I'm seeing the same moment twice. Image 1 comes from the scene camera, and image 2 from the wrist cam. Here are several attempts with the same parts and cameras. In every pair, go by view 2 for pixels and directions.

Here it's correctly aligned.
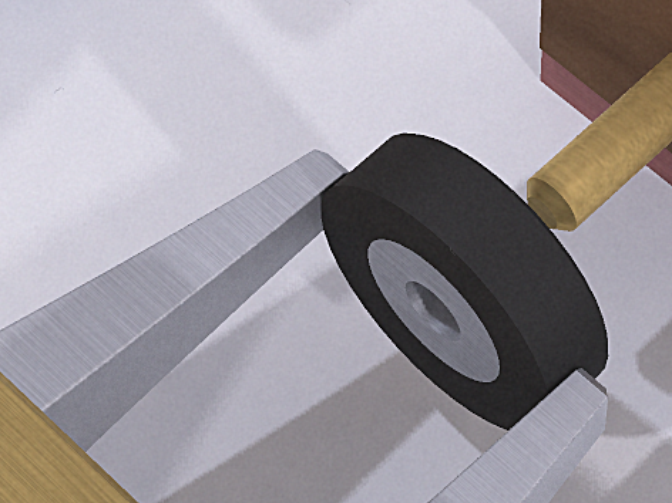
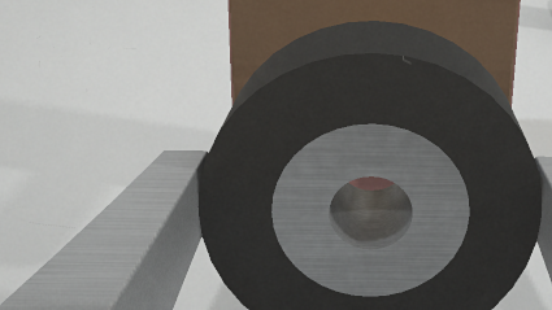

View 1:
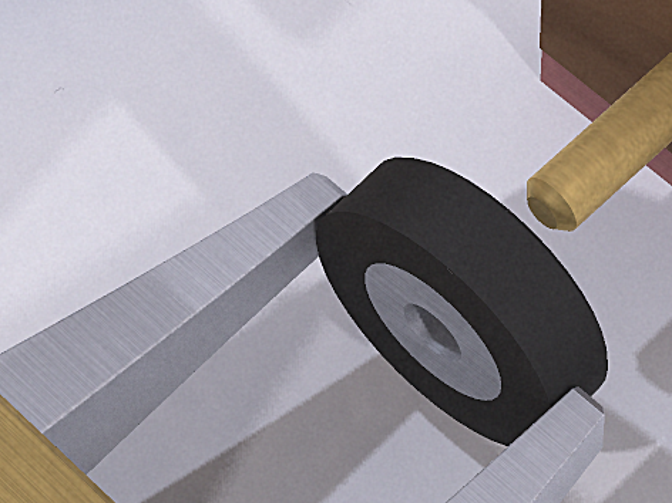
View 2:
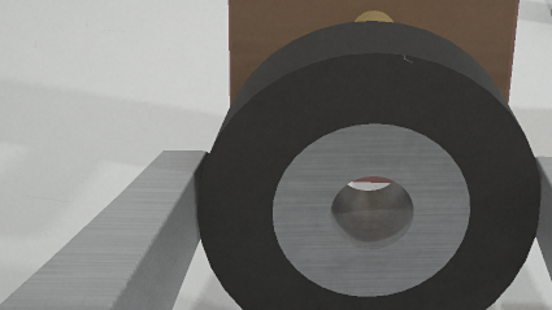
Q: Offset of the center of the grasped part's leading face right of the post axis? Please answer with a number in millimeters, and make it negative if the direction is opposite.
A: 0
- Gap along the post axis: 11 mm
